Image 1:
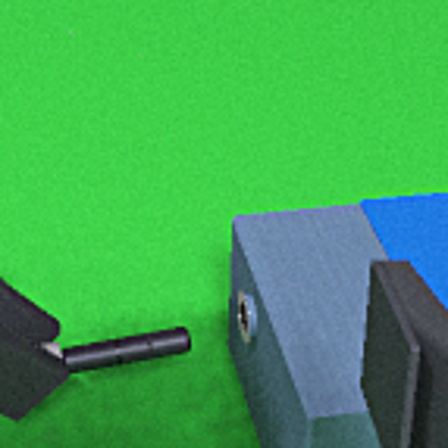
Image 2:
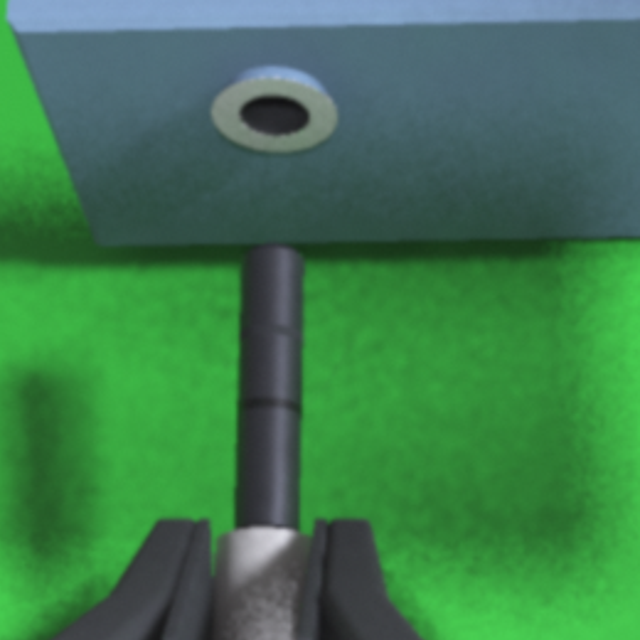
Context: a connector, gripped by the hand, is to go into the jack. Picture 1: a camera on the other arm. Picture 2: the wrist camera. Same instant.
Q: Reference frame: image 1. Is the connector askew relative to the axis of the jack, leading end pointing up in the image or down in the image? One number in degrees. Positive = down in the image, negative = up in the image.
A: -4

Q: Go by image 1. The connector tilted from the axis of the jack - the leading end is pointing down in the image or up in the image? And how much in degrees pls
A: up, 4°

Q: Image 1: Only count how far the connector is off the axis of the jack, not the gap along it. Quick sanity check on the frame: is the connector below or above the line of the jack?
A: Below

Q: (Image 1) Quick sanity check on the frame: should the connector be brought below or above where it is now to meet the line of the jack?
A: Above

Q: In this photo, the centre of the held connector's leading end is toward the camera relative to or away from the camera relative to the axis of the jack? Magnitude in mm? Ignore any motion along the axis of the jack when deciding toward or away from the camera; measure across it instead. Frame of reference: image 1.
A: away, 3.5 mm

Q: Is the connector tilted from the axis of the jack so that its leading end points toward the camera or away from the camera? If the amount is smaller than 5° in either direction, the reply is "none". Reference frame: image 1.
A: none
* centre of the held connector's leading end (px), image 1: [189, 338]
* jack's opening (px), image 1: [243, 317]
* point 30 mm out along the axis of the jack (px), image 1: [114, 331]
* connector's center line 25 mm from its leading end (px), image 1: [83, 358]
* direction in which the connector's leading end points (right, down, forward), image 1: [0.98, -0.18, 0.04]
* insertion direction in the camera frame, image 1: [0.99, -0.11, 0.10]
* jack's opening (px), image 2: [274, 115]
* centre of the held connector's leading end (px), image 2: [273, 252]
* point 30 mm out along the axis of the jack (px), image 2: [265, 388]
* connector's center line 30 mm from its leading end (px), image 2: [266, 542]
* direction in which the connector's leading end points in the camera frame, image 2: [0.00, -0.97, 0.25]
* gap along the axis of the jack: 12.5 mm
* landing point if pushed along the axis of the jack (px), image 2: [276, 144]
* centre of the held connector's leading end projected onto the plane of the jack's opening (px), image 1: [242, 332]
